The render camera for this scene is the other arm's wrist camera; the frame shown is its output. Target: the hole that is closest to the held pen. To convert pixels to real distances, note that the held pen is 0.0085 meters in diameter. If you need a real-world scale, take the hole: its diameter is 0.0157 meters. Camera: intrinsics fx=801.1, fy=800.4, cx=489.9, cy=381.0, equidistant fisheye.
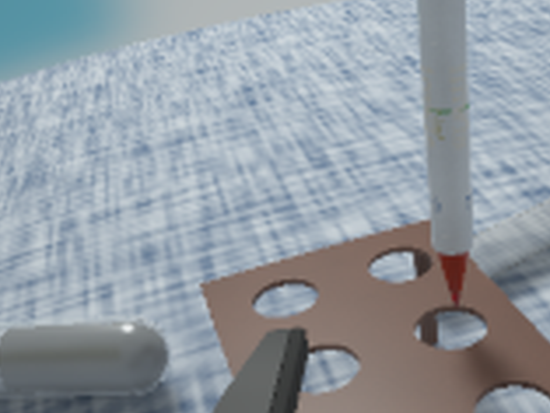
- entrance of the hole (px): (450, 326)
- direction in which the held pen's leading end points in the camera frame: [0.02, 0.76, 0.65]
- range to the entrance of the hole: 17.1 cm
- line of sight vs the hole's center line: 54 deg
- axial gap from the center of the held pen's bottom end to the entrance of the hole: 4 mm
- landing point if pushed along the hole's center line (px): (457, 321)
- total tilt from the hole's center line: 0 deg
